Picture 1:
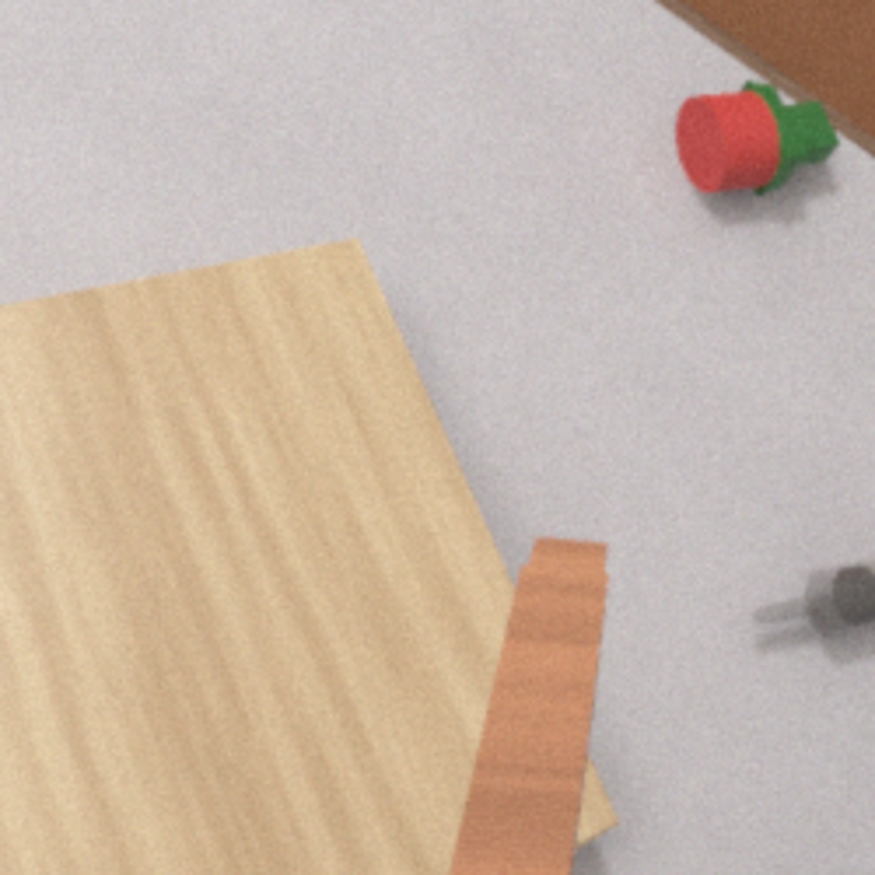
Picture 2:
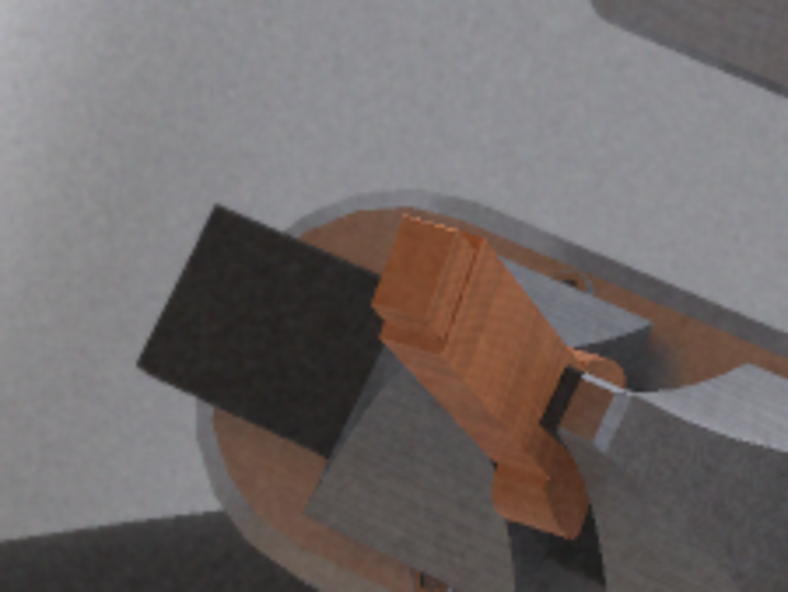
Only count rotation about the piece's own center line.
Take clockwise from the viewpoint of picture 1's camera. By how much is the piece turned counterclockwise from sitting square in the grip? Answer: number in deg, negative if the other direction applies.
-7
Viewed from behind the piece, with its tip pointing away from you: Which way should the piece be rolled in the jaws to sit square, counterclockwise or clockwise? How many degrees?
7 degrees counterclockwise
